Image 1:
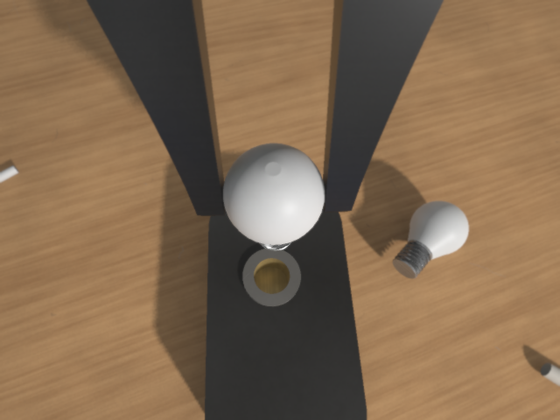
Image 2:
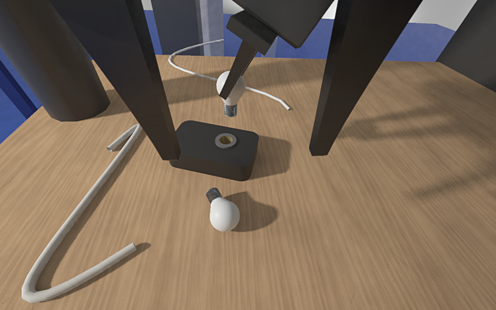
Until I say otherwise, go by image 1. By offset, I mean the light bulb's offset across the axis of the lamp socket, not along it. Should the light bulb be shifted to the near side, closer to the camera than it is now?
Yes
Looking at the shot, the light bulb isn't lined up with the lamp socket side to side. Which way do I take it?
Right
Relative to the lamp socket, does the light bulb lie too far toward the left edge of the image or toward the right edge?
It lies too far toward the left edge.
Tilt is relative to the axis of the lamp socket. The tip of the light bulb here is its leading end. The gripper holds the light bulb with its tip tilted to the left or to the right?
The tip is tilted to the right.
